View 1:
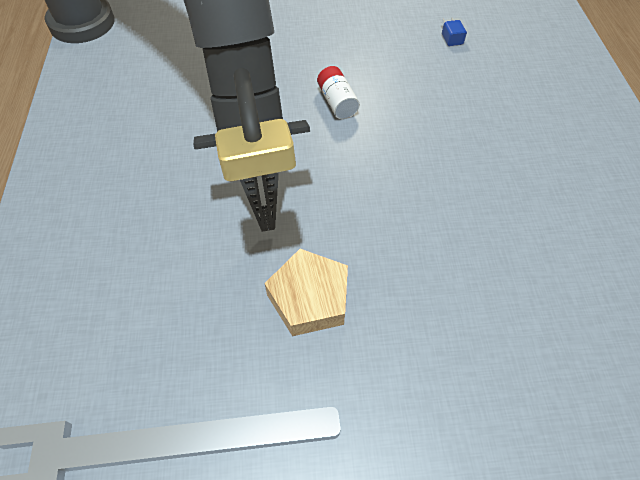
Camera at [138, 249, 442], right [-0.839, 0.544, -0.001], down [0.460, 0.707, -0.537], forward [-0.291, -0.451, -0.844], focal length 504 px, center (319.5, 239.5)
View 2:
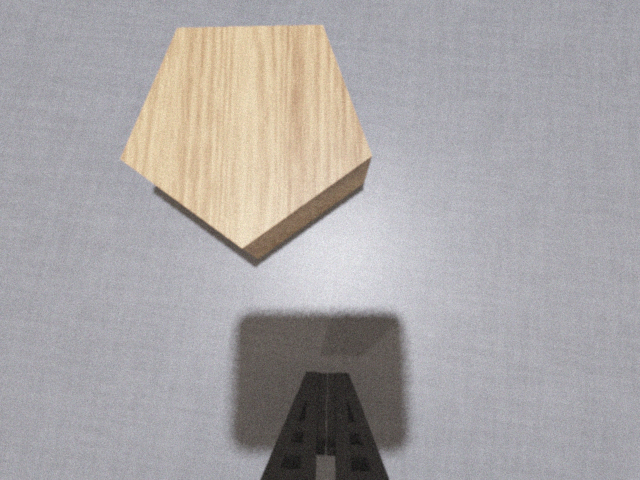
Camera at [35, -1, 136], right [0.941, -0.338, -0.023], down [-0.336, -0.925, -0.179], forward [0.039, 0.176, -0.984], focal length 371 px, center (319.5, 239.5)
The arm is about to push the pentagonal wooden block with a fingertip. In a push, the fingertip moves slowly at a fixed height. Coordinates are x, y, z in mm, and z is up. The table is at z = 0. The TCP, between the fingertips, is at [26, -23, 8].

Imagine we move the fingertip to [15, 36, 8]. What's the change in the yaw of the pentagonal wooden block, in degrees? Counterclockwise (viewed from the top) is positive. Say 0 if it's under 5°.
-10
